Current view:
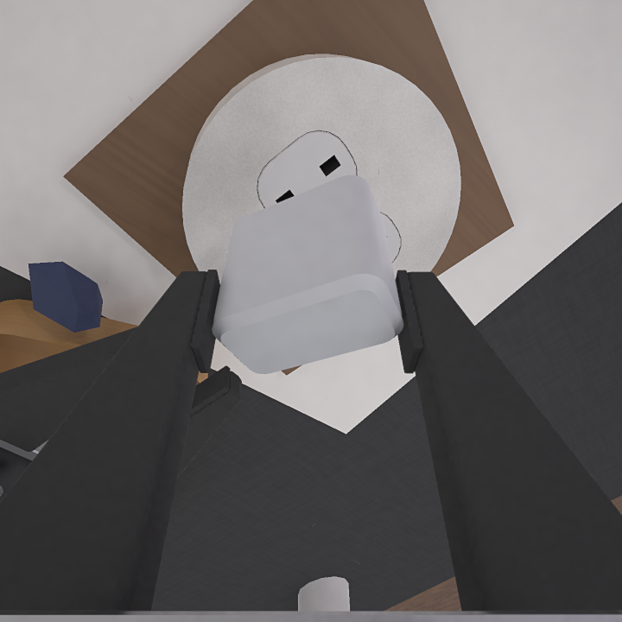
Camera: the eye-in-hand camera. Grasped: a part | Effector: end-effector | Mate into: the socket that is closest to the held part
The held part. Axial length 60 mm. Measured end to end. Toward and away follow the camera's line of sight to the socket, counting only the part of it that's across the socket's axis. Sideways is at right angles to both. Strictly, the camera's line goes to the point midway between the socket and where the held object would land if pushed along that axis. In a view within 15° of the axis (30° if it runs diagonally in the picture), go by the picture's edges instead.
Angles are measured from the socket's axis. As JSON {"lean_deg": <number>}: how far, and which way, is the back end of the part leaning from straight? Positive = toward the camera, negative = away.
{"lean_deg": -8}
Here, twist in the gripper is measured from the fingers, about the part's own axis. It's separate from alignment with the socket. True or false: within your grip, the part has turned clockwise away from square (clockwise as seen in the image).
False
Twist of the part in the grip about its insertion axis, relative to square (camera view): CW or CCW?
CCW
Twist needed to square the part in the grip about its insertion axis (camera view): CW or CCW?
CW
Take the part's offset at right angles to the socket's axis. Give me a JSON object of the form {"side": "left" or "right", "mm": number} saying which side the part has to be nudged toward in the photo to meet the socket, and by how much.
{"side": "right", "mm": 2}
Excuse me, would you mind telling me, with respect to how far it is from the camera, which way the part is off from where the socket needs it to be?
Too near the camera
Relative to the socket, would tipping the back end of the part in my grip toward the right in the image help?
Yes
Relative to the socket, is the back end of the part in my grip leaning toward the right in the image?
No
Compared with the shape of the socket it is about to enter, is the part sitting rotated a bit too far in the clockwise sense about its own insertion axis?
Yes
